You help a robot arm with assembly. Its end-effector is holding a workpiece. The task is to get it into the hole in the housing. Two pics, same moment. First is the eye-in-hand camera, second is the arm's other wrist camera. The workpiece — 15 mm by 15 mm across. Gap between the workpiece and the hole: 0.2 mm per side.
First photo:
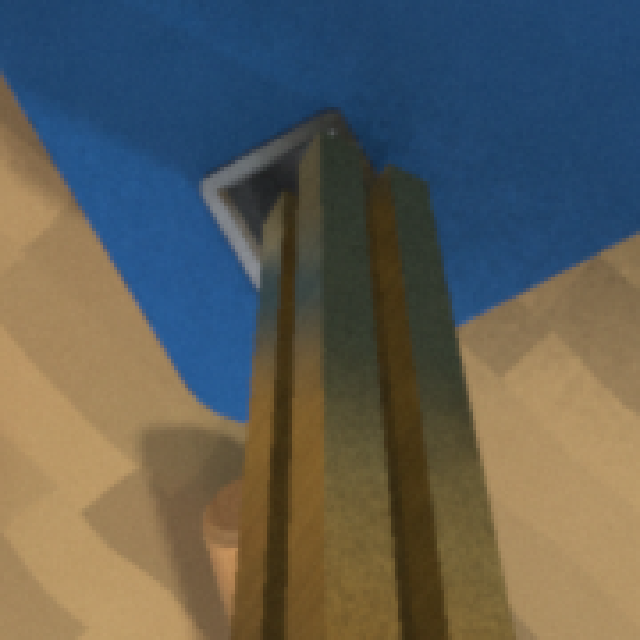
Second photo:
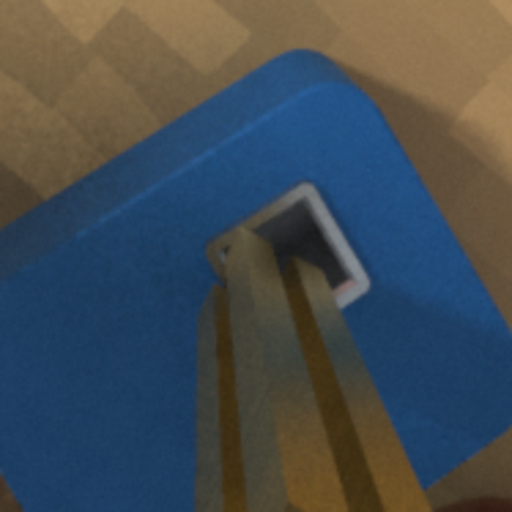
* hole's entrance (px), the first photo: [306, 216]
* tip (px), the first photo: [345, 203]
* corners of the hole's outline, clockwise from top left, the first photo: [224, 192], [328, 136], [390, 241], [285, 296]
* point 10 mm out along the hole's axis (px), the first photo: [301, 256]
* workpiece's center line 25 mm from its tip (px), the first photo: [352, 352]
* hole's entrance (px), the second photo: [288, 268]
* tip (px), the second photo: [260, 293]
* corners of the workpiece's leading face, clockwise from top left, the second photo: [240, 226], [322, 271], [281, 362], [197, 315]
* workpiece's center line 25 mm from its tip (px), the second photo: [274, 363]
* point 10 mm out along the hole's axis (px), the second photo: [299, 300]
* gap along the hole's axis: 1.9 mm
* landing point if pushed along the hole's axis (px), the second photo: [259, 287]
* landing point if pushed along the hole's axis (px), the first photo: [345, 196]

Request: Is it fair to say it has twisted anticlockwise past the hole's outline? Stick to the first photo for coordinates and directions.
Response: Yes

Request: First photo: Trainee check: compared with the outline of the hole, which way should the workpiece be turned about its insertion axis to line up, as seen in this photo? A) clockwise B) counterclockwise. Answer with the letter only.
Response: A

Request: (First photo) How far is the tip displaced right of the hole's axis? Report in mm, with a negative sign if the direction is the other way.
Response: 4.6

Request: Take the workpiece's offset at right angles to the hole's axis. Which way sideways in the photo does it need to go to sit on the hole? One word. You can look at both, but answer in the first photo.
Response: left

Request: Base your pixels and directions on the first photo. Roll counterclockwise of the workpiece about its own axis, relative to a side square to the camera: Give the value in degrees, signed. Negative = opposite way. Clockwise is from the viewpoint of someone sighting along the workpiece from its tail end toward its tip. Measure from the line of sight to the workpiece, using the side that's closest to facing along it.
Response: -31

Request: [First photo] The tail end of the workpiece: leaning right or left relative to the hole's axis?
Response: right

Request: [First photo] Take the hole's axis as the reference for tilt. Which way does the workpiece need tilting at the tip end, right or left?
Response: Right

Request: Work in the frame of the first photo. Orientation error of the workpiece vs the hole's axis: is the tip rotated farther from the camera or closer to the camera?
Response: closer

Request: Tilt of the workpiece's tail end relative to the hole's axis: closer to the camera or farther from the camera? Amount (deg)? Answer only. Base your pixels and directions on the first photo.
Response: 8° farther

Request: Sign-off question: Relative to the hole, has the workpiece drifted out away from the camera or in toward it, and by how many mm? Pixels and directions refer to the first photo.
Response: In toward the camera, 3.3 mm

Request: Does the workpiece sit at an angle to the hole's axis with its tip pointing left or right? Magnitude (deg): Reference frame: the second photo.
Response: 1° right
